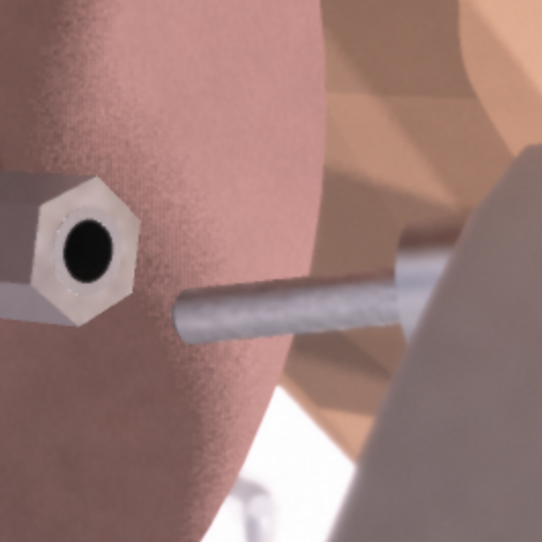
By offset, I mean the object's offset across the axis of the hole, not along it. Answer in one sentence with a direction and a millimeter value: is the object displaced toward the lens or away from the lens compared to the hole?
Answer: It is displaced 1 mm away from the lens.
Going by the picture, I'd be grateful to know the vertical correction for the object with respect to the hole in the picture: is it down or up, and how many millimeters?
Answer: Up, 4 mm
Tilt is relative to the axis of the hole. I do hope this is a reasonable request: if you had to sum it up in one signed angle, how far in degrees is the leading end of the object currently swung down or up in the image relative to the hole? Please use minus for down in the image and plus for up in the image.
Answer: -11°
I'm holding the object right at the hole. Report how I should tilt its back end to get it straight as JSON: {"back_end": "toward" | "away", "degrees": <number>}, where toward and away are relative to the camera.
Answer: {"back_end": "toward", "degrees": 12}
